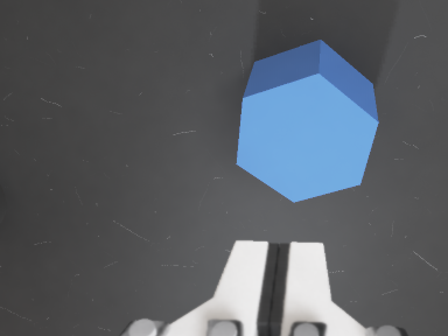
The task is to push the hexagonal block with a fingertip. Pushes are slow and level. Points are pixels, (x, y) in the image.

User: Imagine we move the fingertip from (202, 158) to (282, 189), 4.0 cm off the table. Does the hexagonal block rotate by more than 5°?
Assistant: Yes
